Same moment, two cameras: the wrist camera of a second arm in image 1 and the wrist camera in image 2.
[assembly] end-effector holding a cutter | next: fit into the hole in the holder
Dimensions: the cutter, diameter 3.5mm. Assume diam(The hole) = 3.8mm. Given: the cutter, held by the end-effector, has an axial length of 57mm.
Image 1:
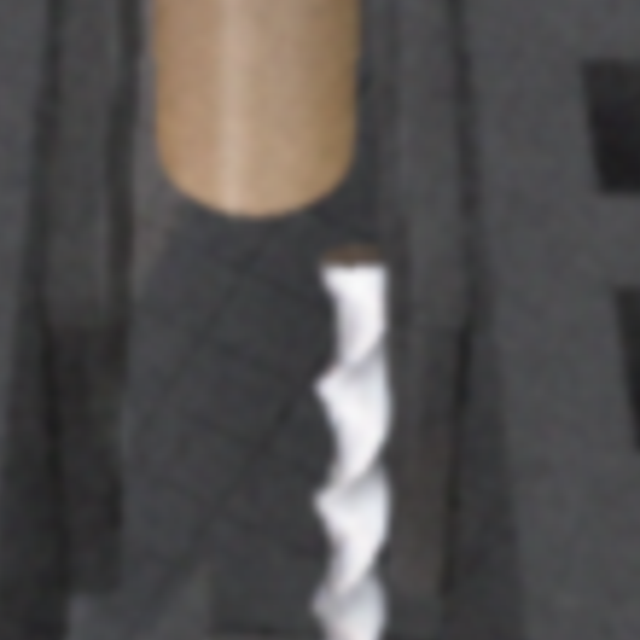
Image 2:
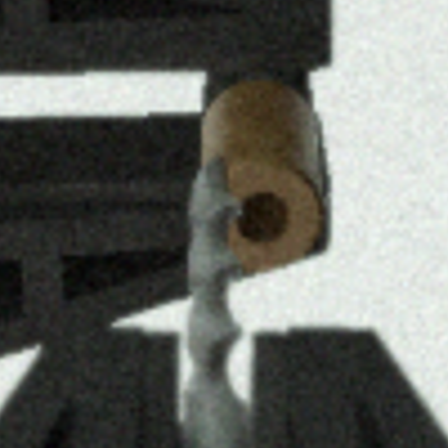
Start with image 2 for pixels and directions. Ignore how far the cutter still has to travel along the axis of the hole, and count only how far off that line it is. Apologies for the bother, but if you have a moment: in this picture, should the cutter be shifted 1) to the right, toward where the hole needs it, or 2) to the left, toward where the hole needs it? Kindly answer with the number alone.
1

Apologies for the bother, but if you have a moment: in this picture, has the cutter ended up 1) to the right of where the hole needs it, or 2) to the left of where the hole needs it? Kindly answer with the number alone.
2

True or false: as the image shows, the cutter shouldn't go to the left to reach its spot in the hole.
True

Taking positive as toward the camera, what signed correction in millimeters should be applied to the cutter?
-4.6 mm

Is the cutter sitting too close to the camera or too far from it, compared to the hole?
Too close

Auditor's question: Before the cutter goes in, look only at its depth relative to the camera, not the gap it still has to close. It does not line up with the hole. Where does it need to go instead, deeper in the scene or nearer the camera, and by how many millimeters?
Deeper in the scene, 4.6 mm
